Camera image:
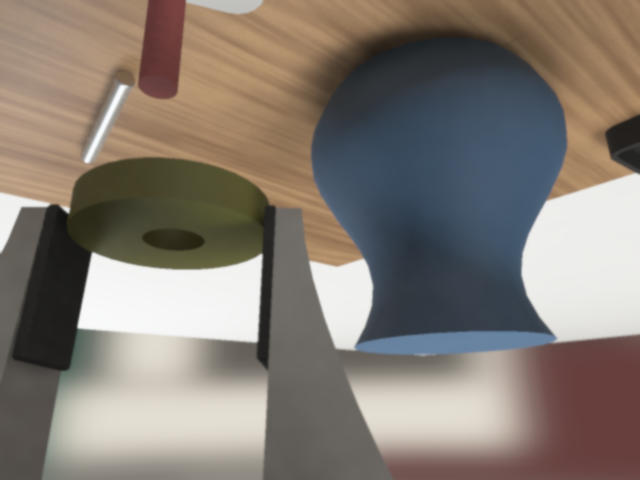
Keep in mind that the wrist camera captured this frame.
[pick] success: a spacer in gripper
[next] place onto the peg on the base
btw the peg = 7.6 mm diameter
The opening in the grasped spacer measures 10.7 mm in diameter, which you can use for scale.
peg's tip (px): x=158, y=87
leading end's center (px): x=176, y=205
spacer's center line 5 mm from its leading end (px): x=174, y=230
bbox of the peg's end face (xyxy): [137, 75, 177, 99]
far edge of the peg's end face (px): x=157, y=98
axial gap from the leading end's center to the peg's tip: 25.2 mm
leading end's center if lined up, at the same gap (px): x=145, y=205
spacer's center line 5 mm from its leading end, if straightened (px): x=174, y=231
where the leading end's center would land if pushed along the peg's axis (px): x=186, y=88

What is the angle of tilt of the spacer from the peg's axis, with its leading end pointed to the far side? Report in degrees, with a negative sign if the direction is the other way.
3

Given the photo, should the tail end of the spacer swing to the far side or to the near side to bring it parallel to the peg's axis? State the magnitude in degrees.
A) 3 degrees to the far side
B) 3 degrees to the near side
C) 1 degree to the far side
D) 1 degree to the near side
A
